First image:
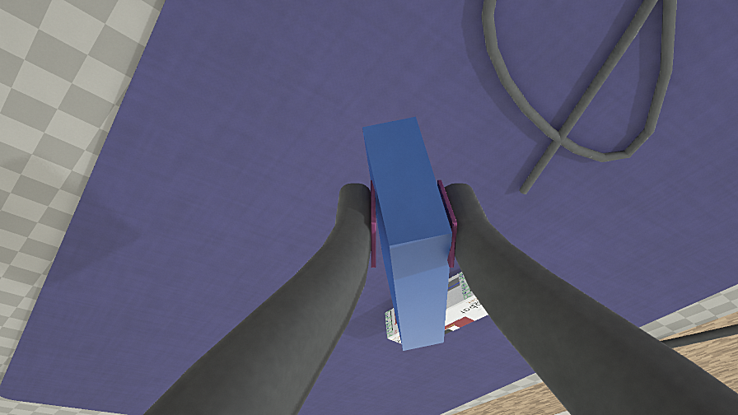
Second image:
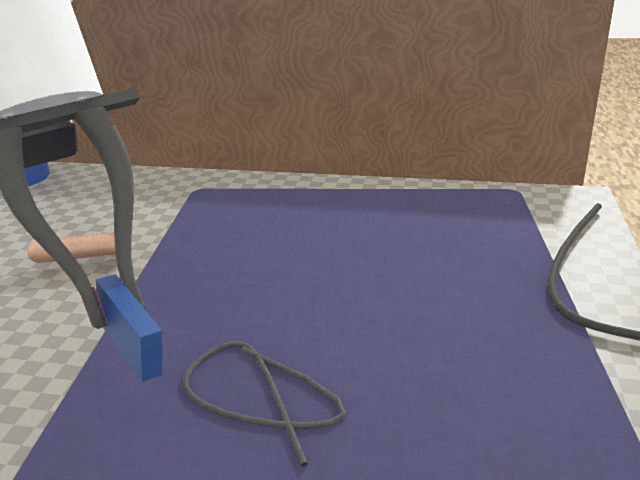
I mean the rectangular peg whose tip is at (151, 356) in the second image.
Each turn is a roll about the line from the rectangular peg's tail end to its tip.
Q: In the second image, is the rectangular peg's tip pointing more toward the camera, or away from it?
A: Toward
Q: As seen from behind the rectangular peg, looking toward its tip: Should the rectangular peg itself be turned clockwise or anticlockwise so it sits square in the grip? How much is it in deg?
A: 10° clockwise
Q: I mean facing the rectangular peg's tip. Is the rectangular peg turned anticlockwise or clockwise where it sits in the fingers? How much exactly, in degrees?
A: 10° clockwise
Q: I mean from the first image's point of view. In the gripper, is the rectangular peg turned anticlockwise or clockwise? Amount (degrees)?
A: 10° anticlockwise
